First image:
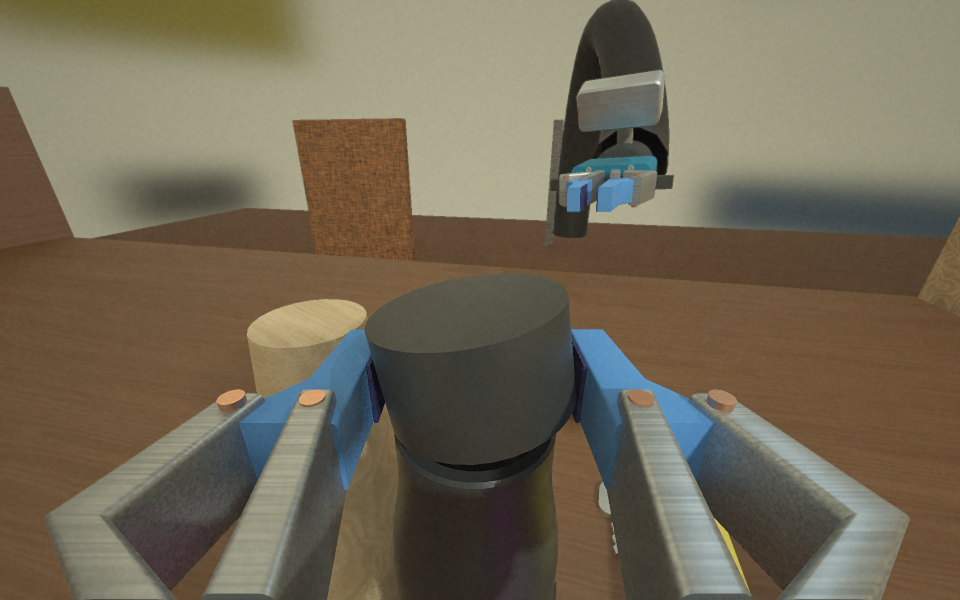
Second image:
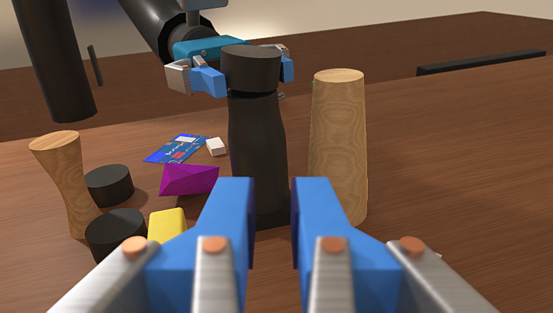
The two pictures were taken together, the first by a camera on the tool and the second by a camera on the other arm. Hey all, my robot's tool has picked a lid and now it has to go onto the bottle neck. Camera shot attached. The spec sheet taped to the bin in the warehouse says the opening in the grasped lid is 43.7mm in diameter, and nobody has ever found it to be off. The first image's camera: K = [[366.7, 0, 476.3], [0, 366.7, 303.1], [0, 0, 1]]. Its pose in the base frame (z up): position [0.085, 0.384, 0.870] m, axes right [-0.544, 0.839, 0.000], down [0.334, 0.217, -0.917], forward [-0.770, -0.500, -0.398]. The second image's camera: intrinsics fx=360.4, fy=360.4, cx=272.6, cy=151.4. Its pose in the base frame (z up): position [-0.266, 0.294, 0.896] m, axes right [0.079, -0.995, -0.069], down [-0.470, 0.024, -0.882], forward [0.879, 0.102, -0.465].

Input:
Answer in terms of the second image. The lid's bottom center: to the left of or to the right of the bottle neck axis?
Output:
Left

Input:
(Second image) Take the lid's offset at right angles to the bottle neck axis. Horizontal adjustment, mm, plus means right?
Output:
2 mm

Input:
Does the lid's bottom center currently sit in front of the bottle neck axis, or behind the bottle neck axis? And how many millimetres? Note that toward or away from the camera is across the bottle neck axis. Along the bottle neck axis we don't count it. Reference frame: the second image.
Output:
In front, 1 mm

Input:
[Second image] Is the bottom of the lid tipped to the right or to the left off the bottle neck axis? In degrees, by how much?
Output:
Left, 10°

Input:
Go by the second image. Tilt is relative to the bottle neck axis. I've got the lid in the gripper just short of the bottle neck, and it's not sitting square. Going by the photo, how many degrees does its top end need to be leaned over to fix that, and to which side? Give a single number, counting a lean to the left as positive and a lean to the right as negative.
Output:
10°

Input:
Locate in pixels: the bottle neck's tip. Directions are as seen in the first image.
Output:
[475, 418]

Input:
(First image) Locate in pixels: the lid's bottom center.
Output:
[482, 396]

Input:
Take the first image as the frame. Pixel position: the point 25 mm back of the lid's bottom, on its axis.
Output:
[466, 308]

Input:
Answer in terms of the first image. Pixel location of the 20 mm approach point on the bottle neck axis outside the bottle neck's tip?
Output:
[474, 354]

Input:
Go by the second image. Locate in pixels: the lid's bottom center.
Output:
[249, 83]

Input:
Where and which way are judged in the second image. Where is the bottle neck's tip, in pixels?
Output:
[252, 90]

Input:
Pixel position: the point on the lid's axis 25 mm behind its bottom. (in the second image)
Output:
[251, 52]

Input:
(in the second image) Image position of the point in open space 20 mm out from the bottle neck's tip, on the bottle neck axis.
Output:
[249, 66]

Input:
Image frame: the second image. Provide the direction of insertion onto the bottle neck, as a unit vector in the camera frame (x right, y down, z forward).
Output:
[0.07, 0.88, 0.47]

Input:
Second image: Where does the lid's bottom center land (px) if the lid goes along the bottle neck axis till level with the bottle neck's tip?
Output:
[250, 91]

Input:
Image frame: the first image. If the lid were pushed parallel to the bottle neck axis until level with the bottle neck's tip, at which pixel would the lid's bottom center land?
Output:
[482, 416]

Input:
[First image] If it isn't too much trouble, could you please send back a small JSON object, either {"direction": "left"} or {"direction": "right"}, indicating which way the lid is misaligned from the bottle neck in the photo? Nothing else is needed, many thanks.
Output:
{"direction": "right"}

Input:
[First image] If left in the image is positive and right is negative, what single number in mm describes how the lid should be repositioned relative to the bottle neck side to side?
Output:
+2 mm
